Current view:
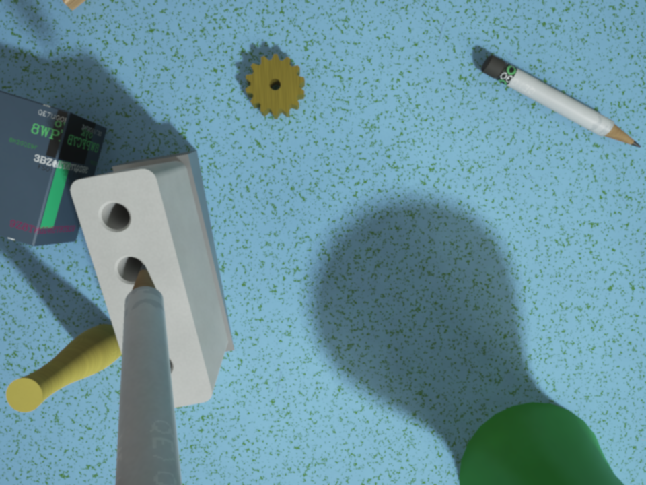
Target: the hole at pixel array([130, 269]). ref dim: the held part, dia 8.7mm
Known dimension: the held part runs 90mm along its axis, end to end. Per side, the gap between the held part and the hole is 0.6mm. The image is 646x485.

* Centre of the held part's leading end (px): [143, 265]
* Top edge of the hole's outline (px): [128, 257]
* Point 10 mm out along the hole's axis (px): [119, 279]
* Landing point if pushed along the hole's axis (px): [176, 236]
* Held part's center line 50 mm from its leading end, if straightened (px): [41, 357]

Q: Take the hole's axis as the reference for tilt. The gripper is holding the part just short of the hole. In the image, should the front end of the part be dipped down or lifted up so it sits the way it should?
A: down

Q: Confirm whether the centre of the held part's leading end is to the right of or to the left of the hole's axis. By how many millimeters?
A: Right, 18 mm

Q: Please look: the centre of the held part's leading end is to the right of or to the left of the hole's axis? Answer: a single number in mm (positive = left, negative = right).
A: -18

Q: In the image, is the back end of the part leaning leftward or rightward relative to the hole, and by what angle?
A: Rightward, 18°

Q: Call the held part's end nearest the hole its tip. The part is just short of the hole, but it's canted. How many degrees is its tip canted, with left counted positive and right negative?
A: +18°

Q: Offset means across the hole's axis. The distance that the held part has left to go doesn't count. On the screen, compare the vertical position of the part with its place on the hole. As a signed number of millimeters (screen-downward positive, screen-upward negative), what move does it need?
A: +12 mm

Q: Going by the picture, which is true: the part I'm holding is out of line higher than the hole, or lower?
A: higher
